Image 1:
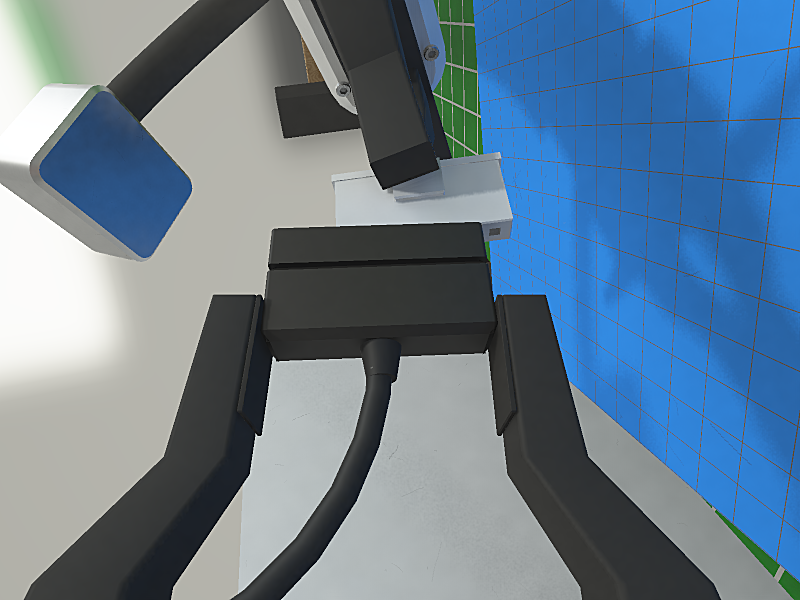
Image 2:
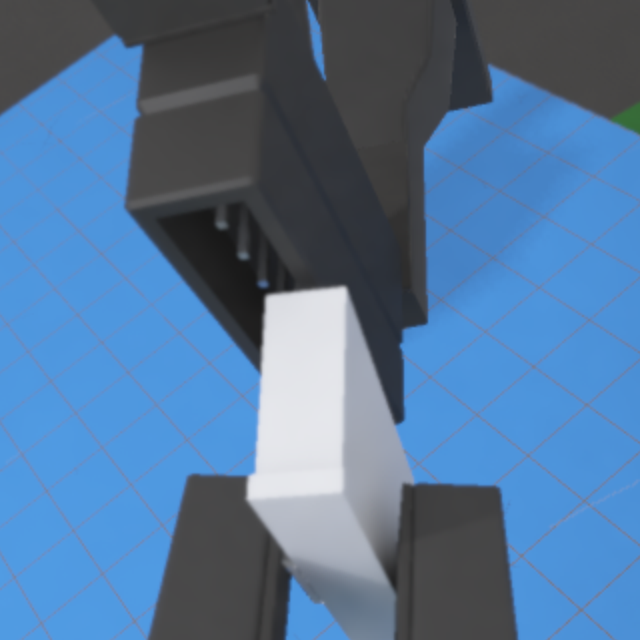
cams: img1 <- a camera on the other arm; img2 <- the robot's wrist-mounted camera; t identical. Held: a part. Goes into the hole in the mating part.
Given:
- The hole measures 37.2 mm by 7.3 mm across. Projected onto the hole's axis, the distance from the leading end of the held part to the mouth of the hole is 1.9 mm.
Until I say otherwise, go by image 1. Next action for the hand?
Tilt the part's rear end 2° to the right, pivoting on its leading end. Turn it 6° anticlockwise, as seen from its rear end. Shift the part 9.8 mm to the left and 3.2 mm nearer to the camera. Then slide it straight in.
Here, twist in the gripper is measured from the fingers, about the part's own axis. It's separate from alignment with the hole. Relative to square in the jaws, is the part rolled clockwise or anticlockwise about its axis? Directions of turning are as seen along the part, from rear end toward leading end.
Anticlockwise
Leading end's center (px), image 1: (425, 240)
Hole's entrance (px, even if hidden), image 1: (377, 241)
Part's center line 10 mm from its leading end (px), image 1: (420, 204)
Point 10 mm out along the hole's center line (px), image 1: (376, 204)
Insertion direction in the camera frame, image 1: [0.04, 0.85, -0.52]
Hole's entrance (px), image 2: (289, 336)
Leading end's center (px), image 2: (352, 399)
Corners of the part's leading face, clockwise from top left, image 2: (266, 292), (345, 284), (413, 477), (356, 481)
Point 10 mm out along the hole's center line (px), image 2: (286, 435)
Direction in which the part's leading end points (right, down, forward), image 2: [-0.01, -0.90, 0.43]
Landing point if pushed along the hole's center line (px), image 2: (352, 382)
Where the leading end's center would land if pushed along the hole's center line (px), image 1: (425, 248)
